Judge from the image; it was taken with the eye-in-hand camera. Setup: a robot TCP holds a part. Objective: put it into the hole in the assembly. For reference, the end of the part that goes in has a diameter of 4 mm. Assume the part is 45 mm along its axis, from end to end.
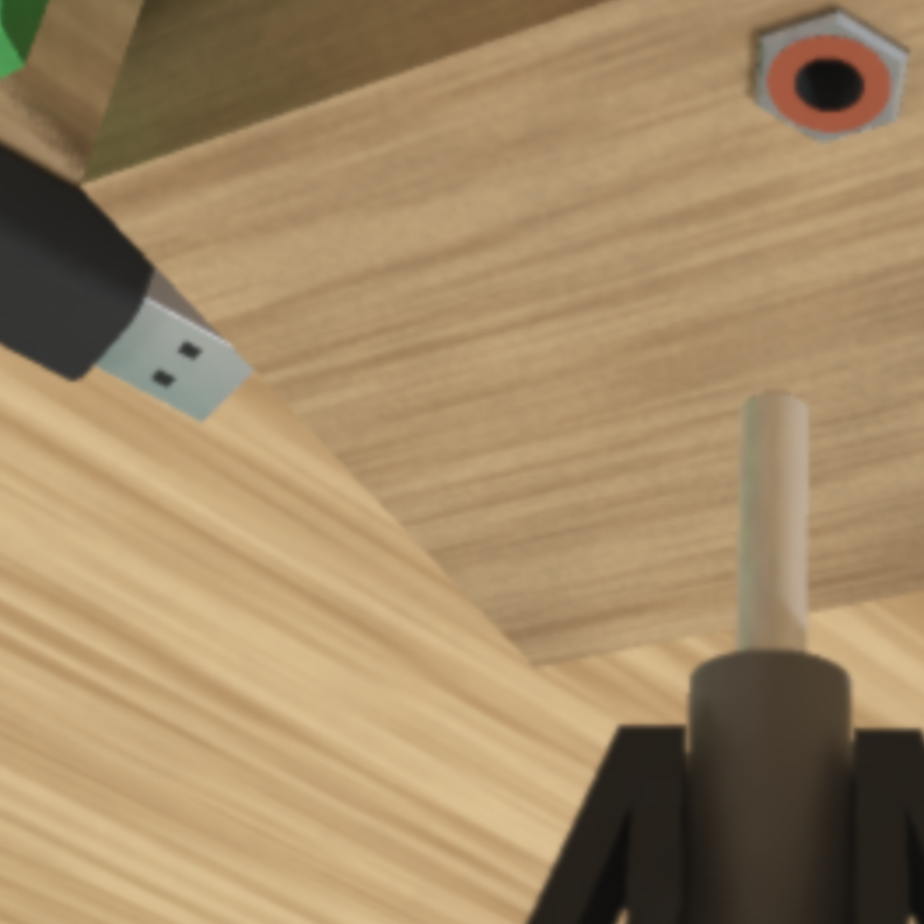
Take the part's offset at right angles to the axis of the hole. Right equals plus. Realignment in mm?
1 mm
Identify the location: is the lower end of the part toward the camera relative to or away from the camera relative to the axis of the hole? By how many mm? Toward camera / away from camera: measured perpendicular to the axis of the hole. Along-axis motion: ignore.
Away, 2 mm
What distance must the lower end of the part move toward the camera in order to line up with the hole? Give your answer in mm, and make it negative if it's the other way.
2
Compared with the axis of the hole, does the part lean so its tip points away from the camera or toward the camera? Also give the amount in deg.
Toward, 9 degrees
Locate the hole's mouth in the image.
(829,84)
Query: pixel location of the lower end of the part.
(774,402)
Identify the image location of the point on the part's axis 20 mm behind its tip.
(769,715)
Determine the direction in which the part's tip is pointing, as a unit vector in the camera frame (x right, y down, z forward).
[0.03, -0.93, 0.36]
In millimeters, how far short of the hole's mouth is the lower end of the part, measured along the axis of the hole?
24 mm
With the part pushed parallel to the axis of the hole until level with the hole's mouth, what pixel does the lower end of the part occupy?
(810,112)
